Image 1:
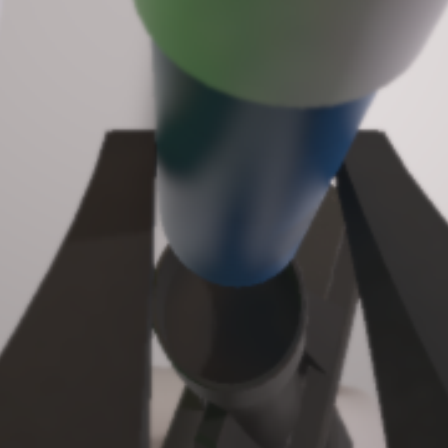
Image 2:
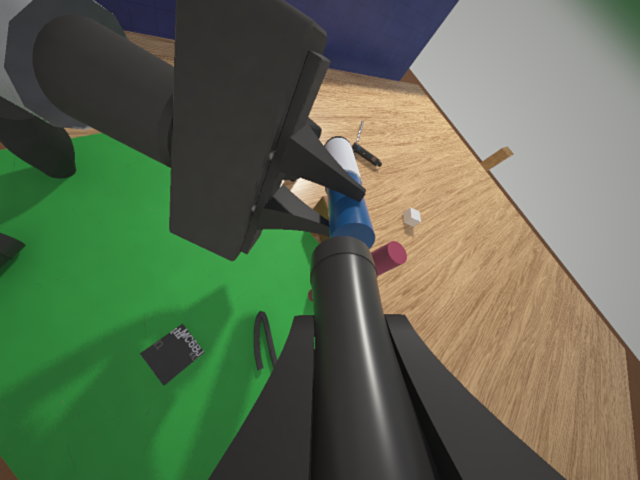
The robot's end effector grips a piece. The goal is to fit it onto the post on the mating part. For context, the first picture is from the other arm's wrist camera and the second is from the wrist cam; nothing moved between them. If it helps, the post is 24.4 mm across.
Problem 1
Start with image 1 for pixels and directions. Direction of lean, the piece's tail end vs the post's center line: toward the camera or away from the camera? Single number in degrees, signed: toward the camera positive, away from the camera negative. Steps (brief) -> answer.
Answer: Leading end at (226, 292)
50 mm back along its center line: (243, 362)
If it were straight, that would be at (212, 345)
The difference has a component of 5.8 px toward the camera
At about 4.9 px/mm, that's 5.8 / 4.9 = 1.2 mm
Its tail end leans asin(1.2 / 50) = 1° that way, so its leading end points away from the camera
So: +1

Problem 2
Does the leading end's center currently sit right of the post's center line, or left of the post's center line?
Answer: Right

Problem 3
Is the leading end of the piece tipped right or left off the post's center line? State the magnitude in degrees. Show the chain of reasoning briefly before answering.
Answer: Leading end at (226, 292)
50 mm back along its center line: (243, 362)
If it were straight, that would be at (212, 345)
The difference has a component of 34.1 px right
At about 4.28 px/mm, that's 34.1 / 4.28 = 8.0 mm
Its tail end leans asin(8.0 / 50) = 9° that way, so its leading end points left
So: Left, 9 degrees

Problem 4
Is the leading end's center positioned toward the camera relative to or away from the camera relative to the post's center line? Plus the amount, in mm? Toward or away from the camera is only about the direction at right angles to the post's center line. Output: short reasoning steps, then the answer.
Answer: Image 1: leading end at (226, 292), post at (231, 204)
Image 2: leading end at (340, 261), post at (352, 240)
Let g be the gap along the axis, d the offset away from image 1's camera, and s the offset to the right in image 1
s ≈ 2.5 mm
In image 1 it looks 14.5 mm out along the axis: 0.35 g - 0.94 d + 0.03 s = 14.5
In image 2 it looks 8.7 mm out along the axis: 0.69 g + 0.26 d - 0.68 s = 8.7
Solving: g = 18.3 mm, d = -8.5 mm
So: Toward, 8.5 mm
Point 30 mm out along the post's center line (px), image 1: (220, 258)
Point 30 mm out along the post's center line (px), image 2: (360, 286)
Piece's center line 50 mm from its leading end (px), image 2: (356, 373)
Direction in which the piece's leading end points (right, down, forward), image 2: [-0.01, -0.55, 0.84]
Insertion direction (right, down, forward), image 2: [-0.01, -0.68, 0.74]
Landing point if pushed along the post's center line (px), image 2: (338, 235)
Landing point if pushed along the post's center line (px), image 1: (234, 262)
